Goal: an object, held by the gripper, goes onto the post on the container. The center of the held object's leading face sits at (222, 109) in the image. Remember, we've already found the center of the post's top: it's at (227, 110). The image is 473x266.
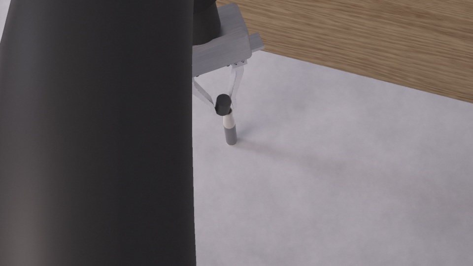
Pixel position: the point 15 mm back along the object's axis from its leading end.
(223, 103)
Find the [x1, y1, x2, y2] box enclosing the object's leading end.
[214, 103, 229, 116]
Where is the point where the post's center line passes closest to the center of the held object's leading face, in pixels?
(227, 108)
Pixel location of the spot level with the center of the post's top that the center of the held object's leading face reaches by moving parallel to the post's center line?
(222, 111)
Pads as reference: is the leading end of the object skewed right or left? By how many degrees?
15° left
